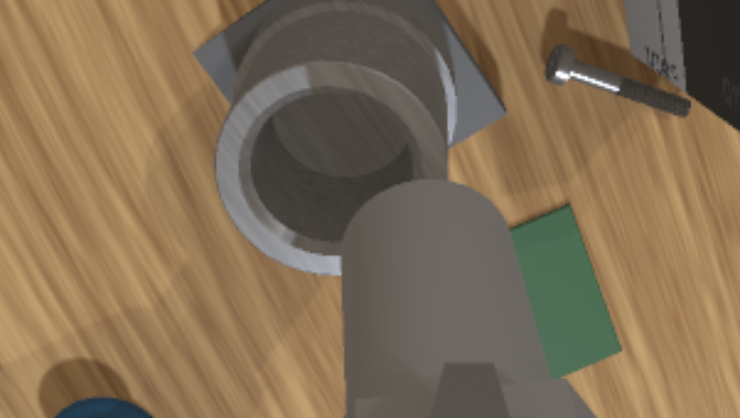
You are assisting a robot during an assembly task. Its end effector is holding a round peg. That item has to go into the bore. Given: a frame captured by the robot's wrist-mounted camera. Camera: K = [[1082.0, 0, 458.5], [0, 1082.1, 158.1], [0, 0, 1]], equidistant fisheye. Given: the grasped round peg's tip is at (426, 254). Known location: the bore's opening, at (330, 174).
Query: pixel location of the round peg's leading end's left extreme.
(340, 249)
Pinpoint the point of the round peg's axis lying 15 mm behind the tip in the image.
(434, 304)
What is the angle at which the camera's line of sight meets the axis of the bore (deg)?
25
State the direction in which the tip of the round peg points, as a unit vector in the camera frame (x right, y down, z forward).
[-0.11, -0.48, 0.87]
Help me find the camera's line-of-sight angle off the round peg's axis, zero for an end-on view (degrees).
34
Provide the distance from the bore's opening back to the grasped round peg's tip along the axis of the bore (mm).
18.6
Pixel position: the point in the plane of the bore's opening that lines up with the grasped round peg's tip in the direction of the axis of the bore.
(427, 206)
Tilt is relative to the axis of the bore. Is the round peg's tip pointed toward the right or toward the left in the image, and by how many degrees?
Toward the left, 6°
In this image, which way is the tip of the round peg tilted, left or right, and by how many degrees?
Left, 6 degrees
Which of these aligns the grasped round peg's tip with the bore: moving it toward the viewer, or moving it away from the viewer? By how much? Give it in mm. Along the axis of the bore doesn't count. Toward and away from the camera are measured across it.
4.6 mm toward
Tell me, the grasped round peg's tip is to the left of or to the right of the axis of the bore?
Right
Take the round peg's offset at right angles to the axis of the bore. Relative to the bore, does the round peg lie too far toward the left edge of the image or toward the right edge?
It lies too far toward the right edge.
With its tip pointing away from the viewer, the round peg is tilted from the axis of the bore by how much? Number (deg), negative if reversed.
-4
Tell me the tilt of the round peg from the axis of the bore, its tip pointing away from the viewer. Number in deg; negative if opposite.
-4
